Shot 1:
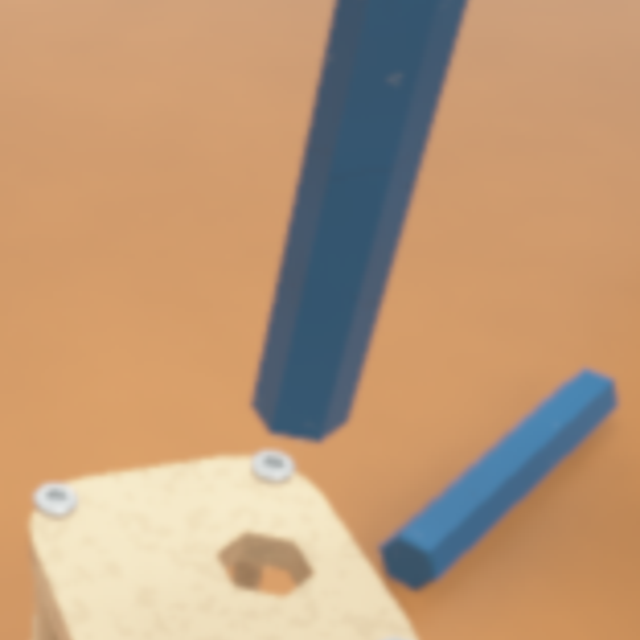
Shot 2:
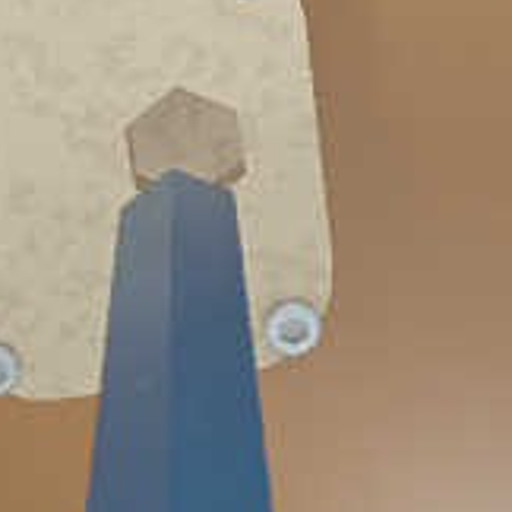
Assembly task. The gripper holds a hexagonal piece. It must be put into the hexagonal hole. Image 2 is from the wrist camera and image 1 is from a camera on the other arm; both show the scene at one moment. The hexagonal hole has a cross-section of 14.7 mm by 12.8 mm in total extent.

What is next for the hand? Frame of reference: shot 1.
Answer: It's lined up and straight, so guide it straight in.

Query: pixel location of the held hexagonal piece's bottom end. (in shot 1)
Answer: [298, 417]

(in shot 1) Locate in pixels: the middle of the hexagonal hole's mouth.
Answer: [264, 563]

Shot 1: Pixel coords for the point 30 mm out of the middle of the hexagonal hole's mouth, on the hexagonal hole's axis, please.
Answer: [305, 396]

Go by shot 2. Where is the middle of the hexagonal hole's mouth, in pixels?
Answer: [185, 150]

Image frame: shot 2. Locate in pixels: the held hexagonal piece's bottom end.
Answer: [181, 229]

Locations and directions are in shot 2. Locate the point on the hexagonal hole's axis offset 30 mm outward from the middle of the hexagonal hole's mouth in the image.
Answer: [186, 239]

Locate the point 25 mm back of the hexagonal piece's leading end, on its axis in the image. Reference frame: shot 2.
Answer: [182, 331]

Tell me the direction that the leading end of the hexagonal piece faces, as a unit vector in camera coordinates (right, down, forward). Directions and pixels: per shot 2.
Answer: [-0.01, -0.41, 0.91]

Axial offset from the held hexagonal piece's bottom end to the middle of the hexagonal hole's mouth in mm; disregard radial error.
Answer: 26.9 mm

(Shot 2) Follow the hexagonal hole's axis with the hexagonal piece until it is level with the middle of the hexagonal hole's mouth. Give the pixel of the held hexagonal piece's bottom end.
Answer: [182, 152]

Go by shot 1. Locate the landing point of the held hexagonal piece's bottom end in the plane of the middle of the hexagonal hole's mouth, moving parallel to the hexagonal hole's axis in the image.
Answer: [262, 564]
